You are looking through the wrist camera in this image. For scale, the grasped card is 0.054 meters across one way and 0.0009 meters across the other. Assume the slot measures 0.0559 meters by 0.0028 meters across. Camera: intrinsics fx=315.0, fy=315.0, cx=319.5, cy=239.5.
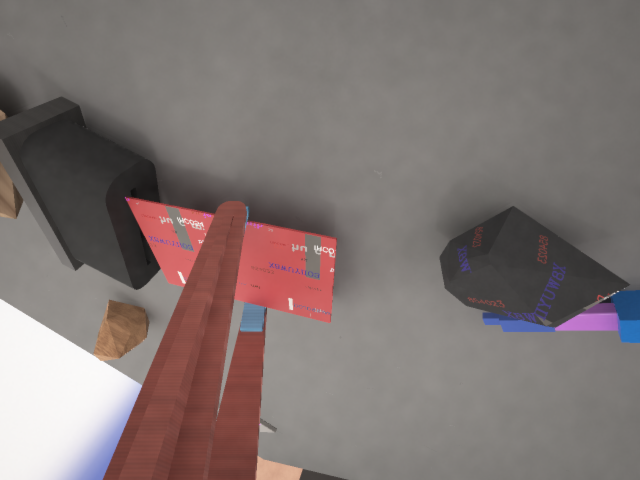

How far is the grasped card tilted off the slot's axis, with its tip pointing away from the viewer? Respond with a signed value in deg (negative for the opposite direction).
+13
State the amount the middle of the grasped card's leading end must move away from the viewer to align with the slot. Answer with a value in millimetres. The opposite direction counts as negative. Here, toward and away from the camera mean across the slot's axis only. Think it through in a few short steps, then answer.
Tip at [149, 245], slot at [142, 231]
Gap along the axis ≈ 8.1 mm
Pushed straight in, it lands at [134, 237]
Its miss has a component of 3.7 px toward the viewer
Scale that way ≈ 1.14 px/mm
Offset = 3.7 / 1.14 = 3.2 mm
Answer: +3.2
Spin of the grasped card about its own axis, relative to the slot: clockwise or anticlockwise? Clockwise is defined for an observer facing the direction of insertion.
clockwise
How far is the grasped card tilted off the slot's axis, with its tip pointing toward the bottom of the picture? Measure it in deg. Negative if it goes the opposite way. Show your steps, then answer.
Tip at [149, 245]
50 mm back along its center line: [251, 268]
If it were straight, that would be at [247, 295]
The difference has a component of 25.4 px toward the top of the picture
At about 2.33 px/mm, that's 25.4 / 2.33 = 10.9 mm
Its back end leans asin(10.9 / 50) = 13° that way, so its tip points toward the bottom of the picture
Answer: +13
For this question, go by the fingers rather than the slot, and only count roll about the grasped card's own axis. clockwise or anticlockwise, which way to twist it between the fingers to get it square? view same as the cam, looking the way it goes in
anticlockwise
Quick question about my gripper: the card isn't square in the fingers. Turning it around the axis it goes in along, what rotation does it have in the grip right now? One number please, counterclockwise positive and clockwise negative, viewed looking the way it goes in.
-4°
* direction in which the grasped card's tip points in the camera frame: [-0.96, -0.19, 0.18]
